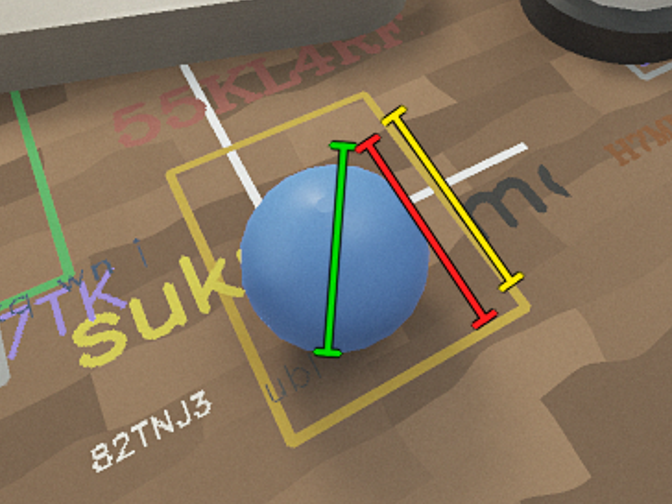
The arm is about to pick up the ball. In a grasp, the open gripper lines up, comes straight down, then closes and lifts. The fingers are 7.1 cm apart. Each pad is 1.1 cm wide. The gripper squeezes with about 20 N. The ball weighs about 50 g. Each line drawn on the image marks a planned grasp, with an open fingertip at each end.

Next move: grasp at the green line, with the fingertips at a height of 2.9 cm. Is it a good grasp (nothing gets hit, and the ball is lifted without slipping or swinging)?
Yes.
